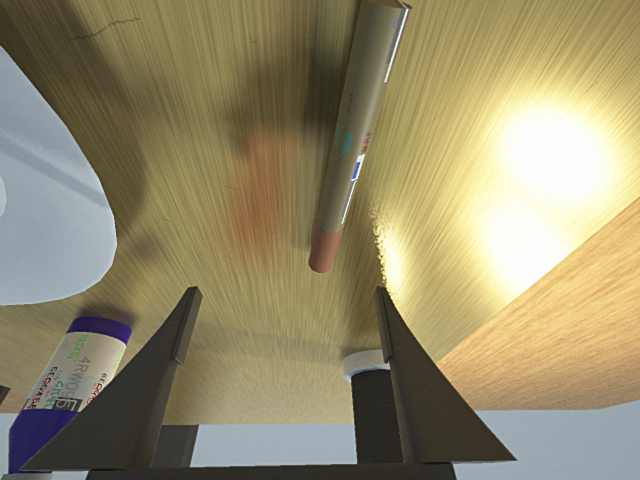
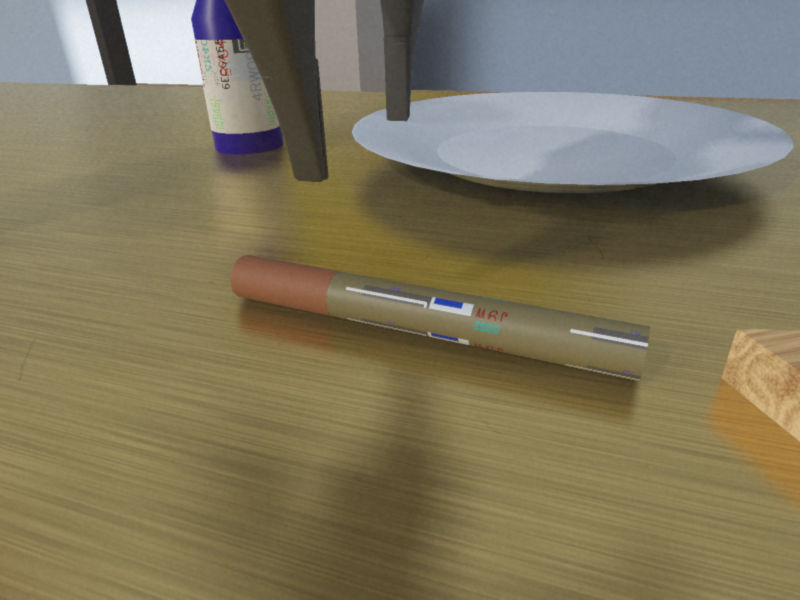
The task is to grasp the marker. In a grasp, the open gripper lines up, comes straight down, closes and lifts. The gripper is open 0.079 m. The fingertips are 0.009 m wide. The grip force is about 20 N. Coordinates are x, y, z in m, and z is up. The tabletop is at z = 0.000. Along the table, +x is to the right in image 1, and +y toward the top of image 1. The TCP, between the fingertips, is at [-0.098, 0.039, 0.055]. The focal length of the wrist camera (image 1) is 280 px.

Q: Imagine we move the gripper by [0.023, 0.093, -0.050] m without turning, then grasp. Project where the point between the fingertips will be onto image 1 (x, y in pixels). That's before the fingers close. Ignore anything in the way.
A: [344, 4]

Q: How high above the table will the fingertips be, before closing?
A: 0.006 m

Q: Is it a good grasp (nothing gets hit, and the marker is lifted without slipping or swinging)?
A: Yes.

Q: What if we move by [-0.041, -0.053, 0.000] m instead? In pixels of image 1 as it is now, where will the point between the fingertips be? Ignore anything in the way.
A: [226, 336]

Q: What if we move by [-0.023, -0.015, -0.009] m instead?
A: [247, 289]

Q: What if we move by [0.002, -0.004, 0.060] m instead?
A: [283, 456]

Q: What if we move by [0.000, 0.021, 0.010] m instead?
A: [282, 285]

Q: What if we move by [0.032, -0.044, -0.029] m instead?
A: [347, 284]

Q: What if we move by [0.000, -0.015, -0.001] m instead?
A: [291, 303]

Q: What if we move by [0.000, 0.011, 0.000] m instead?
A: [285, 277]

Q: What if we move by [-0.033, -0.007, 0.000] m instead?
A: [220, 299]
